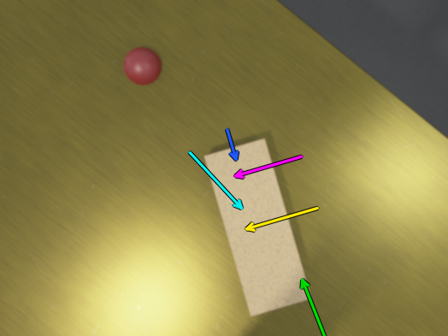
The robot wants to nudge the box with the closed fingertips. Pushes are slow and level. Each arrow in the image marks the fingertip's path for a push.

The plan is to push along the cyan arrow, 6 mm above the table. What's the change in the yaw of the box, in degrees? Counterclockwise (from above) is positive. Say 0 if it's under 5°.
-21
